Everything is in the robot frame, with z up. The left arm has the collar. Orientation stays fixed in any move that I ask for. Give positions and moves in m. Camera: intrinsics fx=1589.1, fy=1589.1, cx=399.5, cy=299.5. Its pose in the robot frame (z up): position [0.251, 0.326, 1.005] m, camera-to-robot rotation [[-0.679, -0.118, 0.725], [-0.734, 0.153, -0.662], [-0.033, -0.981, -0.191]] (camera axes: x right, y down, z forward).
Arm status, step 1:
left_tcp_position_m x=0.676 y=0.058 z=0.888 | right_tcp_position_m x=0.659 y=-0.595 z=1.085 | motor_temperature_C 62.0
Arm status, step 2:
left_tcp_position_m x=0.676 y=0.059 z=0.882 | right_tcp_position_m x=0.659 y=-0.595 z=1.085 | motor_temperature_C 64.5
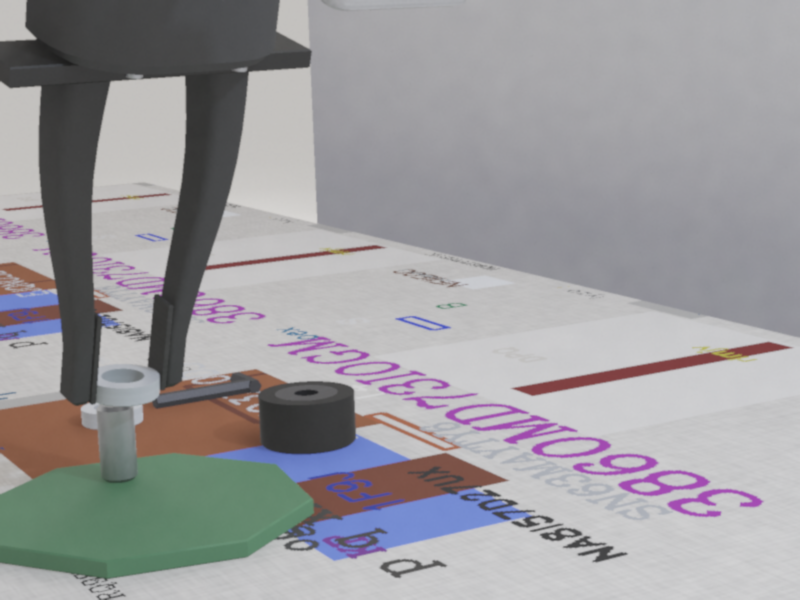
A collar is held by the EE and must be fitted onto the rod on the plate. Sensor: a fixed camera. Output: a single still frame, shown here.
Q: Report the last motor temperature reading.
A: 64.5 C
